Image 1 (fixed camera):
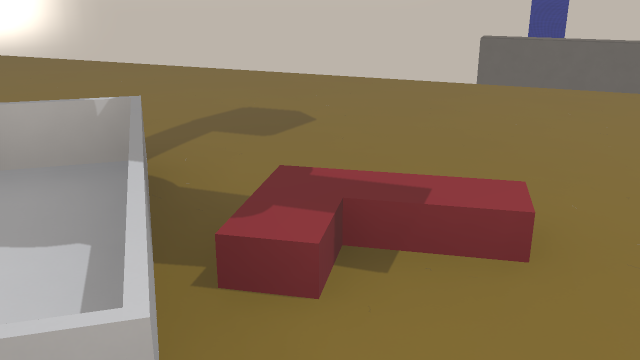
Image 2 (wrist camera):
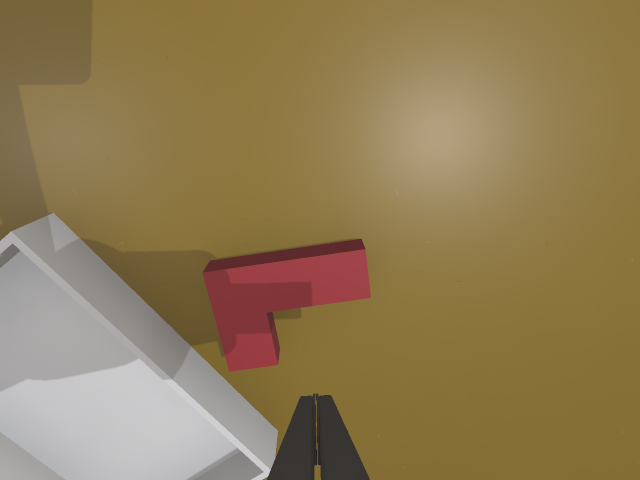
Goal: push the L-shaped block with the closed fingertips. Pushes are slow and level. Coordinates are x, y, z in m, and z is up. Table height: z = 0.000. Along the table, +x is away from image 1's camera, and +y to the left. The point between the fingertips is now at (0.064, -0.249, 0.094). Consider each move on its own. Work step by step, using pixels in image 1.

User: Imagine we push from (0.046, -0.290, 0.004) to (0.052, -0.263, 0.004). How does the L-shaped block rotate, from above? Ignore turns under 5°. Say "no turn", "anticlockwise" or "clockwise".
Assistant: Center of mass: (364, 217)
Path: (587, 259) to (484, 250)
Looking along the push, its line passes 0.008 m left of the center of mass.
The fingertip meets that side 41° from head-on, so it slides along it, and the force ends up near the center of mass.
Answer: no turn

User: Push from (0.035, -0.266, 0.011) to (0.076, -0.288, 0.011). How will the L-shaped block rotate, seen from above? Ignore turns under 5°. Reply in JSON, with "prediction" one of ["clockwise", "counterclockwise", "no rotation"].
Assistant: Center of mass: (364, 217)
Path: (512, 253) to (542, 197)
Looking along the push, its line passes 0.047 m right of the center of mass.
Pushing on the right turns it counterclockwise.
Answer: {"prediction": "counterclockwise"}

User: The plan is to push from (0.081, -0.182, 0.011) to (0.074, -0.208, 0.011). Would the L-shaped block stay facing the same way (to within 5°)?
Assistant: Center of mass: (364, 217)
Path: (216, 191) to (296, 199)
Looking along the push, its line passes 0.001 m left of the center of mass.
That leaves almost no lever to turn it.
Answer: Yes.

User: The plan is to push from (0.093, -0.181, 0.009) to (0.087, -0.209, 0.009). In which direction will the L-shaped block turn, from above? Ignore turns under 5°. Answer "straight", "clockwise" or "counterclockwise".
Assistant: Center of mass: (364, 217)
Path: (220, 185) to (298, 191)
Looking along the push, its line passes 0.015 m left of the center of mass.
Pushing on the left turns it clockwise.
Answer: clockwise
